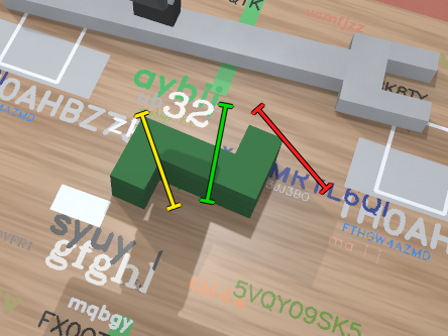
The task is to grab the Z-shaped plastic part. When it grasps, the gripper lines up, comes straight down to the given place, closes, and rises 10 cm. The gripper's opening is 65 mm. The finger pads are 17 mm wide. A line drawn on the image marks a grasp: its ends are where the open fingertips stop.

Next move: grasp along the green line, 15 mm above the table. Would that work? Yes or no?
Yes
